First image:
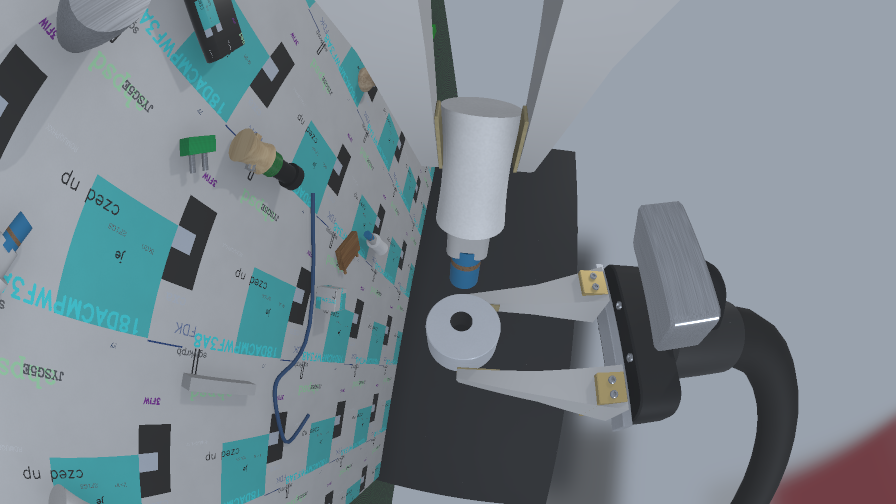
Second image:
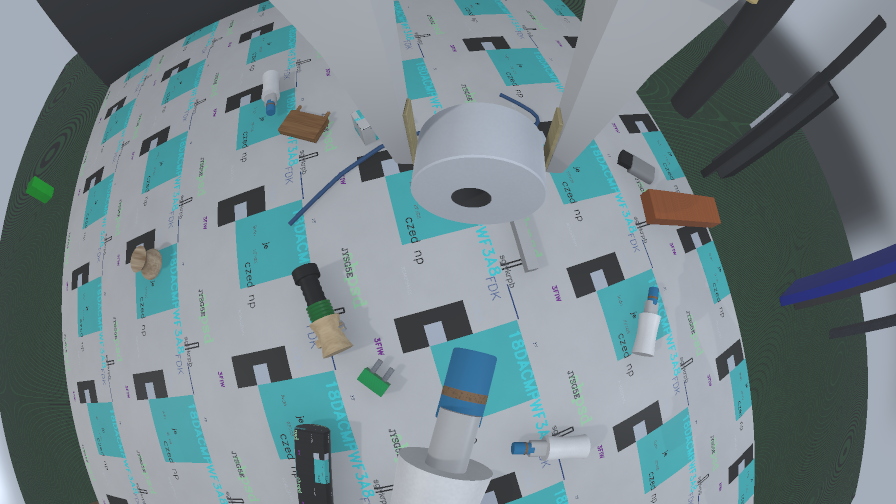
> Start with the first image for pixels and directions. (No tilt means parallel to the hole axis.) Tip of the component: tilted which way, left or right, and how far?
3° to the left

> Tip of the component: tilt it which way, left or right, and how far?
3° to the right

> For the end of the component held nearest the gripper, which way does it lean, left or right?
right

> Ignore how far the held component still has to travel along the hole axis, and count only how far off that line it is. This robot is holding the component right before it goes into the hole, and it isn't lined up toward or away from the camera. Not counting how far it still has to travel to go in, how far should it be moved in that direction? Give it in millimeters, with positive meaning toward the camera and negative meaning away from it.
-4 mm

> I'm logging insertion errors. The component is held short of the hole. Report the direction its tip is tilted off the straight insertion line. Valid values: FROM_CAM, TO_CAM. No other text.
TO_CAM

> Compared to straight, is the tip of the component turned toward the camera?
Yes
